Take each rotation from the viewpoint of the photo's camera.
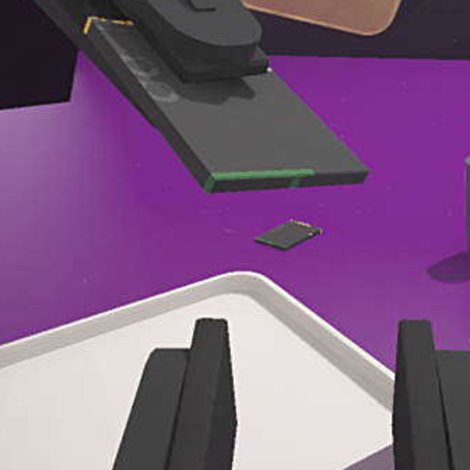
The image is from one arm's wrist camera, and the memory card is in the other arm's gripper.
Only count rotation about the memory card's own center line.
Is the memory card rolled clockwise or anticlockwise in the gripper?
clockwise

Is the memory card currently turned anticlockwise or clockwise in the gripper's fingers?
clockwise
